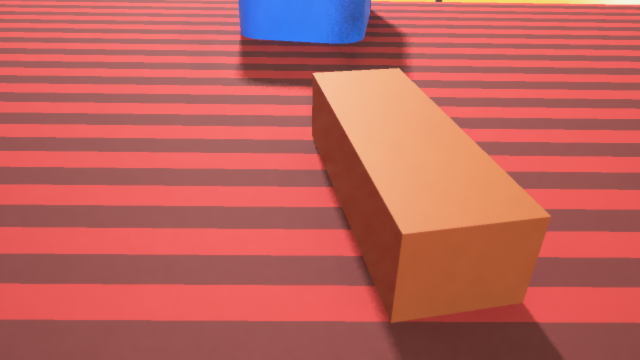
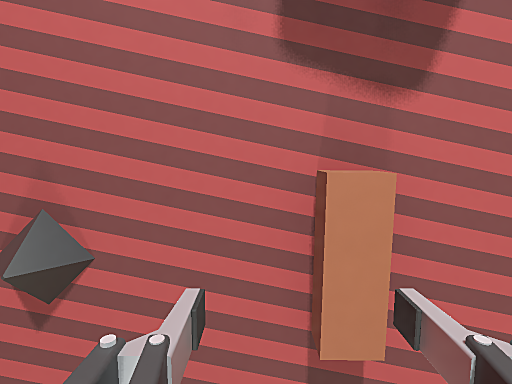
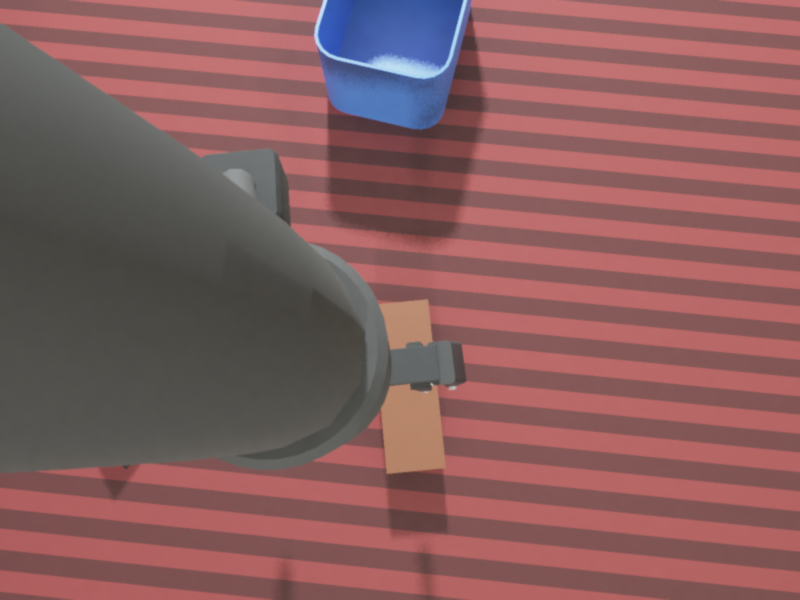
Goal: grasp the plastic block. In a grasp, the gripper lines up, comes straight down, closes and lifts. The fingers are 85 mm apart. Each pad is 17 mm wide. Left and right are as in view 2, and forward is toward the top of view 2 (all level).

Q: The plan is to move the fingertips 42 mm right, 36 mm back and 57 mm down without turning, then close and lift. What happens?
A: It's held firmly, and lifts cleanly.

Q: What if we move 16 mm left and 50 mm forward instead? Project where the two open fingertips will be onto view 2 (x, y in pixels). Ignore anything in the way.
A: (167, 196) and (363, 195)

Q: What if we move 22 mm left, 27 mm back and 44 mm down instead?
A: (182, 312) and (322, 312)

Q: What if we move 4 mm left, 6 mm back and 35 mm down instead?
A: (209, 285) and (358, 285)

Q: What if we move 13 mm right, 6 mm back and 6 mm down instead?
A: (235, 312) and (415, 312)
